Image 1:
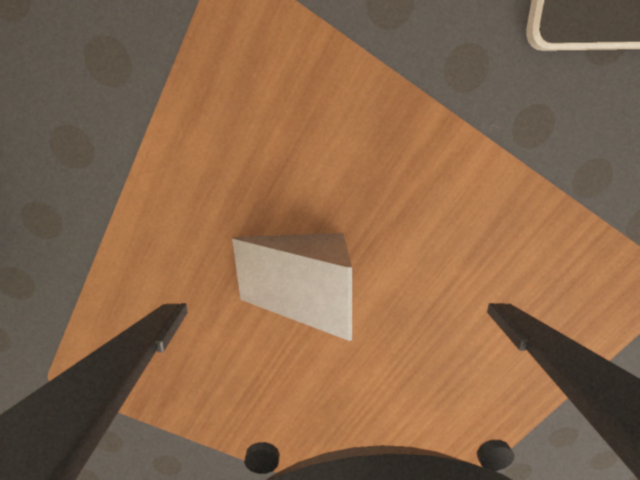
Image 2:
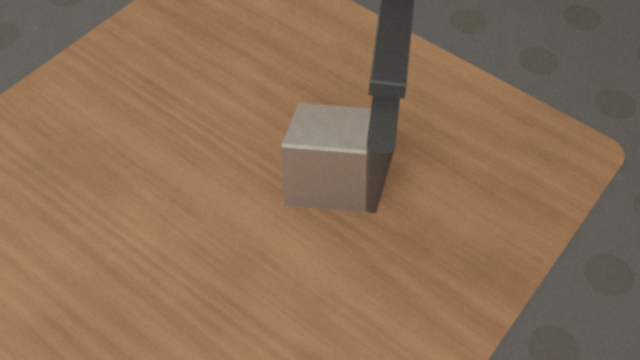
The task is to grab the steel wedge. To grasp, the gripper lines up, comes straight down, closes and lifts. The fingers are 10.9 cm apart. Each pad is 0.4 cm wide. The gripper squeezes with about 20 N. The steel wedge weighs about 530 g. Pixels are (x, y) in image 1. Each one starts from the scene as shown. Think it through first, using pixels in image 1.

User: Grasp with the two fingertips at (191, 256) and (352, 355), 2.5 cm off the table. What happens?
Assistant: Way in: clear.
The fingers overlap it by 0.3 cm from their tips.
They meet a corner or a slope.
That's too steep for friction to hold.
Answer: It slips out as the fingers close.

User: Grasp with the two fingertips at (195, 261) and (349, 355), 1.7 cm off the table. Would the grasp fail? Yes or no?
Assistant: Way in: clear.
The fingers overlap it by 0.4 cm from their tips.
They meet a corner or a slope.
That's too steep for friction to hold.
Answer: Yes
